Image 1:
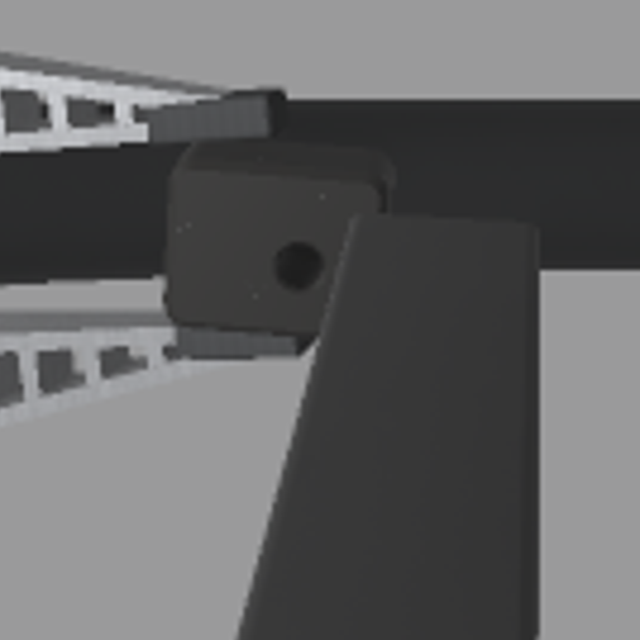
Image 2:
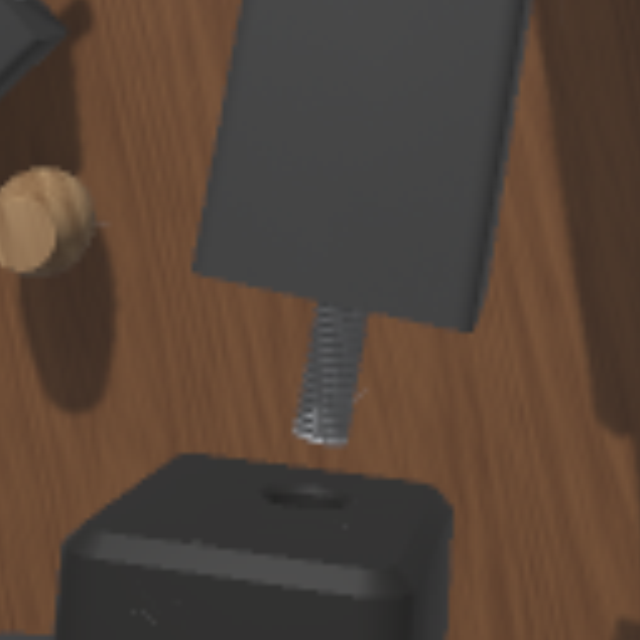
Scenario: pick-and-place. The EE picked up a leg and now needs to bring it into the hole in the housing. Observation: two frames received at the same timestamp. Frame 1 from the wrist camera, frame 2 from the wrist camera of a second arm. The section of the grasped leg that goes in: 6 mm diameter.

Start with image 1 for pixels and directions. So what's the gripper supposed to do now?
Tilt the leg's rear end 6.5 degrees towards the camera, pivoting on its tip. Shift the leg 23.0 mm left and 5.5 mm away from the camera. Then push it straight in.
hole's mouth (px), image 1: [300, 267]
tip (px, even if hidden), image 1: [448, 262]
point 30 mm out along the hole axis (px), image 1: [278, 333]
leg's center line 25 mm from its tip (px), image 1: [438, 333]
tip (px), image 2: [320, 437]
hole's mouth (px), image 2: [305, 496]
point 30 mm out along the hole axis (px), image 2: [329, 152]
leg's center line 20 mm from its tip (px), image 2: [353, 240]
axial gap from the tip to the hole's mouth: 0.7 mm
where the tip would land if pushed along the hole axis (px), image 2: [320, 444]
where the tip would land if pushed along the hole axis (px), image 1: [448, 261]
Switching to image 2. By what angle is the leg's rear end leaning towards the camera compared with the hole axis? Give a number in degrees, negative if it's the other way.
3.2
